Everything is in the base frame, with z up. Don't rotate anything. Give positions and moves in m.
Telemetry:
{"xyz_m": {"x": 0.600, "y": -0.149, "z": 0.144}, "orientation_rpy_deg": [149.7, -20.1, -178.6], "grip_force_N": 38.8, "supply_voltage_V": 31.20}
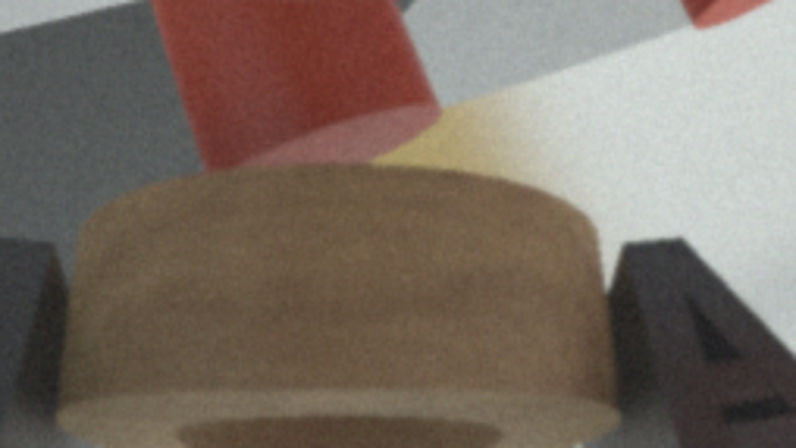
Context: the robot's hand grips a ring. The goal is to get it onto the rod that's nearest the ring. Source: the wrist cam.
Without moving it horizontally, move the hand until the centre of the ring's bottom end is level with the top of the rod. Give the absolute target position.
{"x": 0.600, "y": -0.149, "z": 0.138}
